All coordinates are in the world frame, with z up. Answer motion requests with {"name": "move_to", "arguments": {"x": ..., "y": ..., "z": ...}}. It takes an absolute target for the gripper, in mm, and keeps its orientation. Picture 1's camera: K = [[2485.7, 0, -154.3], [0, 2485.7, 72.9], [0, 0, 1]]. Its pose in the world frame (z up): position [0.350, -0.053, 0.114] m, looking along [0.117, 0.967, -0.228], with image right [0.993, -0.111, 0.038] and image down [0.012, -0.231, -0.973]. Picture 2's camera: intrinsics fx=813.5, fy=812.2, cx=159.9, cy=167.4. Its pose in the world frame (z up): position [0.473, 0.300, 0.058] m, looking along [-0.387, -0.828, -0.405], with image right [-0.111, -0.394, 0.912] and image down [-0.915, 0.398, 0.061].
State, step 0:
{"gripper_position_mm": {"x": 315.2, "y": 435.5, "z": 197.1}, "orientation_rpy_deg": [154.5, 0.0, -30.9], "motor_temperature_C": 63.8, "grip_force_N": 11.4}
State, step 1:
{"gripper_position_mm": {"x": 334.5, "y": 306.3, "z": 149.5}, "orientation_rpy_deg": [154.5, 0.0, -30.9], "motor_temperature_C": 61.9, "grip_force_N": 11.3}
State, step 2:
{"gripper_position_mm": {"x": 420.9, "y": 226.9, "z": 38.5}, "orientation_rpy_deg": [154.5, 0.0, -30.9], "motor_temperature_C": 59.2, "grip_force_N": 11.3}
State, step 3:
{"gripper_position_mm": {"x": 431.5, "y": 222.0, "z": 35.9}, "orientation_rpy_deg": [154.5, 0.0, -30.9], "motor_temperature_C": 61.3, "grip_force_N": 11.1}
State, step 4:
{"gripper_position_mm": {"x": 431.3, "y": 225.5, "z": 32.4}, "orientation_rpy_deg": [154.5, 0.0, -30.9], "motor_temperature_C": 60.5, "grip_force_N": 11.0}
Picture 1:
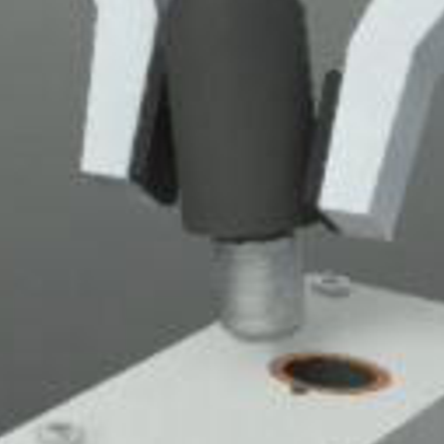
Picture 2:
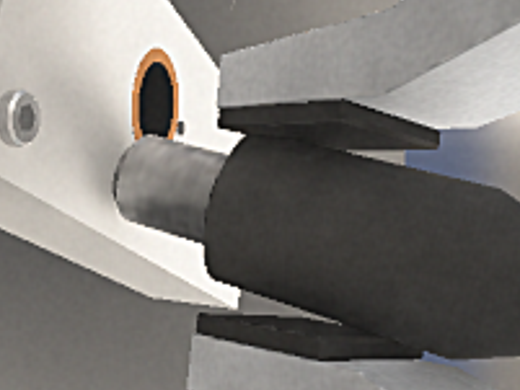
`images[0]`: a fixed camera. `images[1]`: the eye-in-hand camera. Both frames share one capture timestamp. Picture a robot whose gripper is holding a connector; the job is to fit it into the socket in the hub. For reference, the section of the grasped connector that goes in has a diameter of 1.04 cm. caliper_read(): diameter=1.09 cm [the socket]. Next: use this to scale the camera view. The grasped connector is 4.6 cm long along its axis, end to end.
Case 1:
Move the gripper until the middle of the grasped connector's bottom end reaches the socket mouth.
{"name": "move_to", "arguments": {"x": 436.0, "y": 214.5, "z": 31.6}}
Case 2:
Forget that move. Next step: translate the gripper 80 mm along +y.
{"name": "move_to", "arguments": {"x": 431.3, "y": 305.5, "z": 32.4}}
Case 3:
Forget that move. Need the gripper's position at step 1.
{"x": 334.5, "y": 306.3, "z": 149.5}
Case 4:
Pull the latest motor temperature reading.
60.5 C
